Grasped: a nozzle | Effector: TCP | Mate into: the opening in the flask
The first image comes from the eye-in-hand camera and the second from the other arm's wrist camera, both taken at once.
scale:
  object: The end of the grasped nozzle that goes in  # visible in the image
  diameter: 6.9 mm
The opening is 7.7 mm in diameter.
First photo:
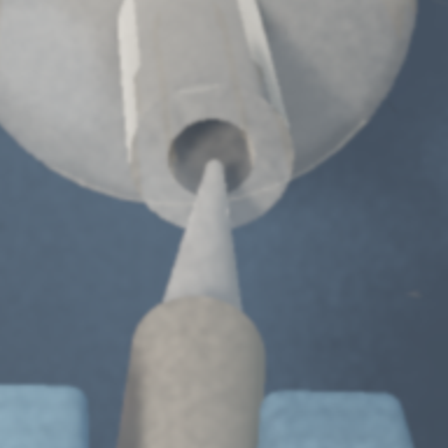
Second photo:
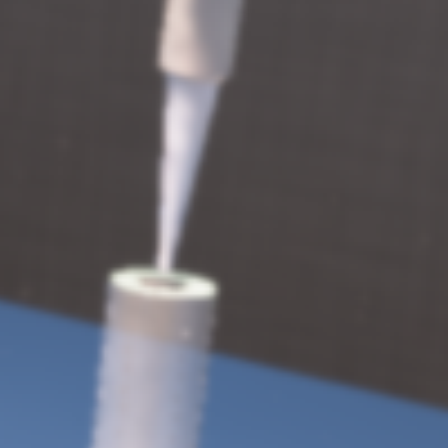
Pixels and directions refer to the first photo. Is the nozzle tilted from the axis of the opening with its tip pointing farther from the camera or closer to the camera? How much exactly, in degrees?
farther, 2 degrees

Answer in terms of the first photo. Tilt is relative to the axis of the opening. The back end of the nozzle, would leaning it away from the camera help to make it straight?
Yes

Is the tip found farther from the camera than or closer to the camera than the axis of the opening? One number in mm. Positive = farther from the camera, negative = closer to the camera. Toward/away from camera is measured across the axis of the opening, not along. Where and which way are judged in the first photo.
0.0

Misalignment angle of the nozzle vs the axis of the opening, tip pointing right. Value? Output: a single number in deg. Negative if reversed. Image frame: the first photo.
+7

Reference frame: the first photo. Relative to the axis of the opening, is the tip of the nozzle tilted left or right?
right
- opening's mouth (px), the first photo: (211, 157)
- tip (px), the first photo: (214, 167)
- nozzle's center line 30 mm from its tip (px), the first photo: (197, 362)
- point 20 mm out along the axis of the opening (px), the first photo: (231, 279)
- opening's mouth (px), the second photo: (163, 283)
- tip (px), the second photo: (164, 270)
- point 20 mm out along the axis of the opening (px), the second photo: (179, 141)
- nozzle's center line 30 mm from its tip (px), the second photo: (196, 61)
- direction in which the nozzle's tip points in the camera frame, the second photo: [-0.11, 0.94, 0.33]
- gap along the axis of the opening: 1.8 mm
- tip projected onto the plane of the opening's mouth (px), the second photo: (163, 283)
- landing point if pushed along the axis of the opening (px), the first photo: (212, 157)

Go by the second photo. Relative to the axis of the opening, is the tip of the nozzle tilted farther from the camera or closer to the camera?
farther
